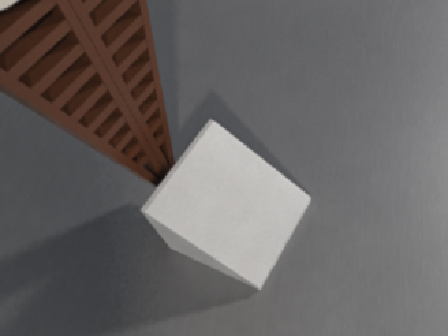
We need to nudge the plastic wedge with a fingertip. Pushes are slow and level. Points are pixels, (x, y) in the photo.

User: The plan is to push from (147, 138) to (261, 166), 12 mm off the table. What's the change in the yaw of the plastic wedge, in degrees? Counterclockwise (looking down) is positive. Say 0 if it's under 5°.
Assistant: -39
